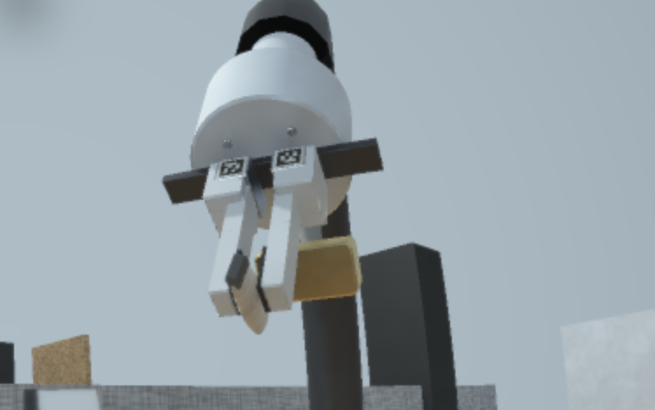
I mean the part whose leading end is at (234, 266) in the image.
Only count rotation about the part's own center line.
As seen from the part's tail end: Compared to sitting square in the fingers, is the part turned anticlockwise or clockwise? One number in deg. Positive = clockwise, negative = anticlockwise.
-20
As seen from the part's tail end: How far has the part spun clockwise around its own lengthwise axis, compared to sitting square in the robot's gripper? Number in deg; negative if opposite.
-20
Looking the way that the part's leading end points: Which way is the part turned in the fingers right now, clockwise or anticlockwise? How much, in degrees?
20° anticlockwise
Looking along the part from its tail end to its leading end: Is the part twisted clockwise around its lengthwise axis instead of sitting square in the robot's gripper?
no
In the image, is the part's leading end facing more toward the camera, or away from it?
toward
